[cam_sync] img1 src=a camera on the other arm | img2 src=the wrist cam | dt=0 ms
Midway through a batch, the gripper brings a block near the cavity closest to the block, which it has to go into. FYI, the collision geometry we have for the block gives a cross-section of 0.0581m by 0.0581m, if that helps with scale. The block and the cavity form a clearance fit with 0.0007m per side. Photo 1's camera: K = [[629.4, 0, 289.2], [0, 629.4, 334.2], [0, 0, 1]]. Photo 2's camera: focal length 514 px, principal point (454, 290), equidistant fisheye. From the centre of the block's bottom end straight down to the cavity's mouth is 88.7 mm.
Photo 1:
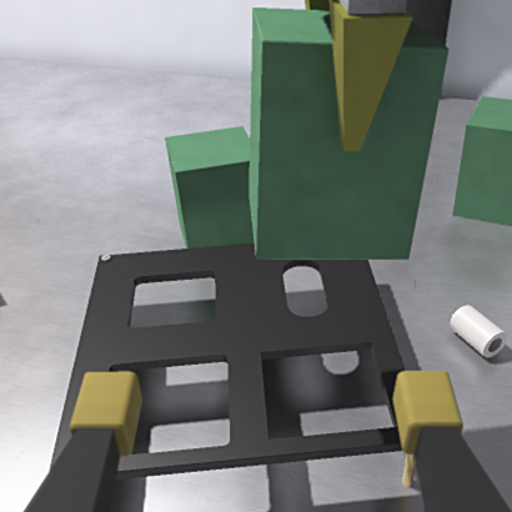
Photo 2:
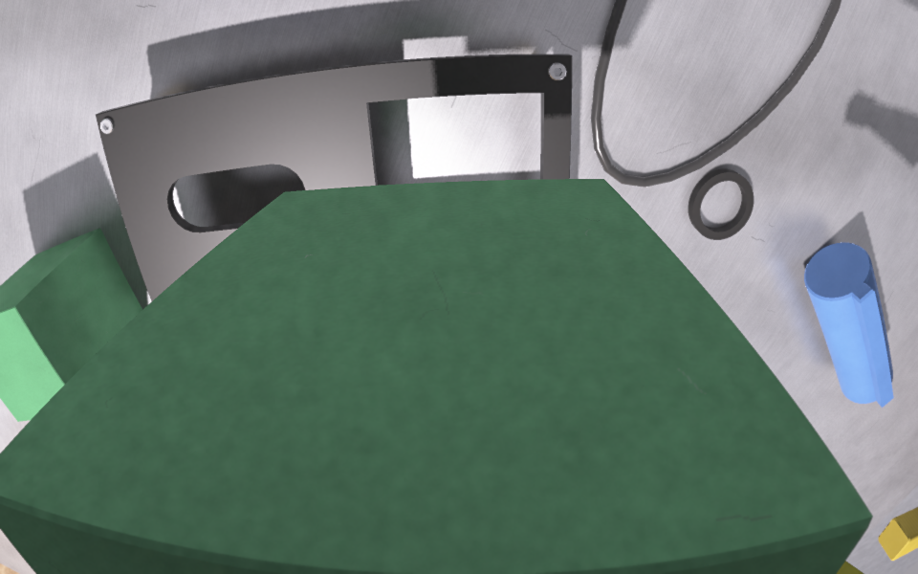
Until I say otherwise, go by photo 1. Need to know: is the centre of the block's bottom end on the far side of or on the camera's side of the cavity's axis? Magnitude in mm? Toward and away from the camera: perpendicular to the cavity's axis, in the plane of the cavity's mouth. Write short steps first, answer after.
Photo 1: leading end at (322, 225), cavity at (324, 386)
Photo 2: leading end at (449, 326), cavity at (459, 179)
Let g be the gap along the axis, d the offset away from photo 1's camera, and s the offset to the right in photo 1
s ≈ -0.5 mm
In photo 1 it looks 66.4 mm out along the axis: 0.7 g + 0.72 d = 66.4
In photo 2 it looks -6.4 mm across the axis (right is positive): -0.97 d + 0.23 s = -6.4
Solving: g = 88.2 mm, d = 6.5 mm
So: far side, 6.5 mm
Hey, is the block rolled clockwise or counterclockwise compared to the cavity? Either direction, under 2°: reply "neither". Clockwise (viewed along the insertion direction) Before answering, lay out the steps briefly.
Across its leading end, its midline runs from (252, 224) to (391, 225)
Matched to the cavity, that would run from (252, 224) to (391, 225)
So it's rolled about 0°
So: neither
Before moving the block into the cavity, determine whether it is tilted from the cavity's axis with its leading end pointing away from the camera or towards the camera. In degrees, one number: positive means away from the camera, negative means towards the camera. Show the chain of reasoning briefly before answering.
If it were straight, the block would be seen about 59° from end-on
It's seen about 64° from end-on
Its back end leans 64 - 59 = 5° away from the camera, so its leading end points towards the camera
So: -5
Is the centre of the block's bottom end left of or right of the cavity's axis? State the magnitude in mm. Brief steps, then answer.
Leading end at (322, 225), cavity at (324, 386)
Gap along the axis ≈ 88.7 mm
Pushed straight in, it lands at (322, 377)
Its miss has a component of 1.1 px left
Scale that way ≈ 2.0 px/mm
Offset = 1.1 / 2.0 = 0.6 mm
So: left, 0.6 mm
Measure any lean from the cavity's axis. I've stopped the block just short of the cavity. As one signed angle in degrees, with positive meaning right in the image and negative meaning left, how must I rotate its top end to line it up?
-5°
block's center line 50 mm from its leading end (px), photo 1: (334, 100)
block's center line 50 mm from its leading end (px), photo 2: (427, 532)
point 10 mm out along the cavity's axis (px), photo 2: (461, 188)
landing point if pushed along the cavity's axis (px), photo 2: (441, 179)
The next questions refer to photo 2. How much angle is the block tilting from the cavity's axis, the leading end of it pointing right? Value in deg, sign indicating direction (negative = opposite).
4
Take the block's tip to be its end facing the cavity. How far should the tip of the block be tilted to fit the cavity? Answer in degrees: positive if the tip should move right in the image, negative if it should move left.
-4°
